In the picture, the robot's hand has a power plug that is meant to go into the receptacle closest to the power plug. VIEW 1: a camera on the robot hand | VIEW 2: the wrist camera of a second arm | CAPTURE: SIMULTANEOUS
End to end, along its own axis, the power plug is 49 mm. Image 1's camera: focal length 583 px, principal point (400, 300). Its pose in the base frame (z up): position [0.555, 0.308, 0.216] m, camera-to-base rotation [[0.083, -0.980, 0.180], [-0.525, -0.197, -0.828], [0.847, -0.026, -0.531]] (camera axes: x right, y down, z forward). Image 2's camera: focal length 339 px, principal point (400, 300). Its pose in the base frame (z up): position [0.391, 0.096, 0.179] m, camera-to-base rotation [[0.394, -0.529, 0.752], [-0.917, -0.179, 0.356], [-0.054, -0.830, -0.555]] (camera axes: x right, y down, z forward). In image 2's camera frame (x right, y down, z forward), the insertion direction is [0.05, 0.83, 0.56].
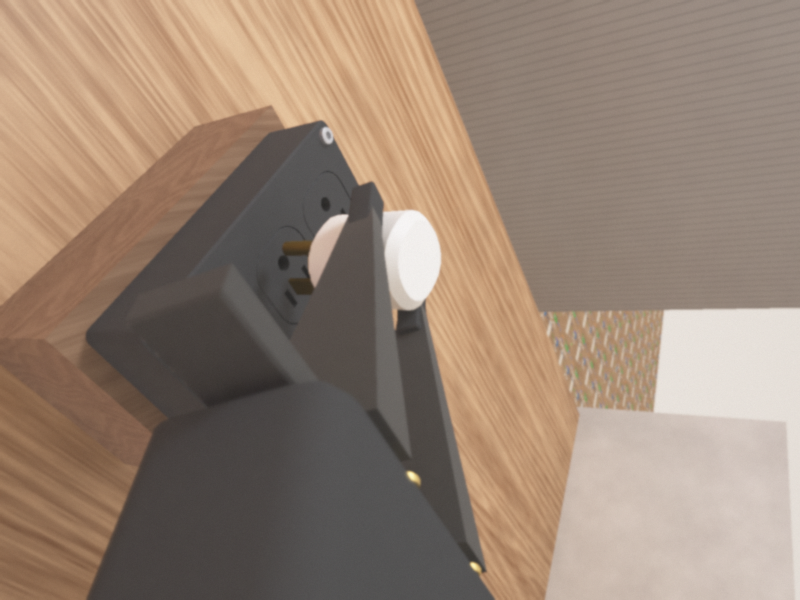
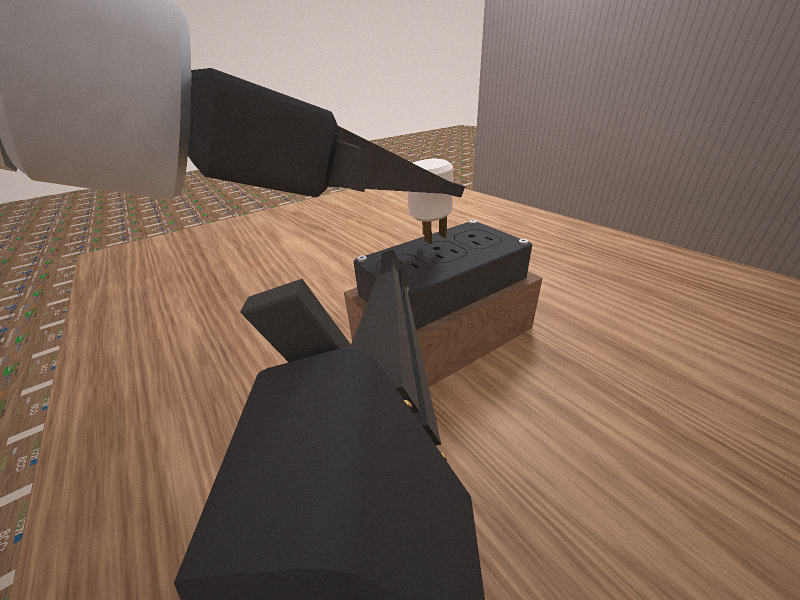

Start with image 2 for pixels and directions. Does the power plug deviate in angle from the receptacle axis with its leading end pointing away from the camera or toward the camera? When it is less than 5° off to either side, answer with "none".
none

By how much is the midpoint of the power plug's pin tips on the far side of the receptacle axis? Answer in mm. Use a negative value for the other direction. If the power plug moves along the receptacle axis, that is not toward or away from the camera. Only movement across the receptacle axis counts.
4.7

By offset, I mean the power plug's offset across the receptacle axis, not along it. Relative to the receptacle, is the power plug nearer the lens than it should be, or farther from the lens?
Farther

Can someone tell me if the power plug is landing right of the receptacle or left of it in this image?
It's landing left of it.

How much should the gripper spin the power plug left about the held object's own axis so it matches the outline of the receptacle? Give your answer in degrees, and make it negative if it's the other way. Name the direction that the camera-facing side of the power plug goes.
0

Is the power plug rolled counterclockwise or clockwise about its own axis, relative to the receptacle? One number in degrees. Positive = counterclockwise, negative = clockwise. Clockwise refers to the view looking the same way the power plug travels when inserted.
0
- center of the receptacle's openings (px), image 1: (292, 275)
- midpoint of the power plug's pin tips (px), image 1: (294, 262)
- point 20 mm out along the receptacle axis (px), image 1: (337, 272)
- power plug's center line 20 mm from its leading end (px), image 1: (341, 261)
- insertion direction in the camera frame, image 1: [-0.85, 0.03, 0.53]
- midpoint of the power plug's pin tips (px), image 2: (431, 237)
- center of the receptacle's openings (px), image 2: (442, 251)
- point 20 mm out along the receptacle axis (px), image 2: (442, 223)
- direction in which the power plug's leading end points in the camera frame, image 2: [0.08, 0.80, 0.59]
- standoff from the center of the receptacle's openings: 8.7 mm
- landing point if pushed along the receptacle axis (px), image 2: (431, 248)
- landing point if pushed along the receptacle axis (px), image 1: (275, 263)

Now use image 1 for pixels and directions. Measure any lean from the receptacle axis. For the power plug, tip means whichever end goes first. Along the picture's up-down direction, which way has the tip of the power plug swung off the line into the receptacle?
Upward

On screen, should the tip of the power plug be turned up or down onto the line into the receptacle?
down

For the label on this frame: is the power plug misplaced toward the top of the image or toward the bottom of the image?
Top
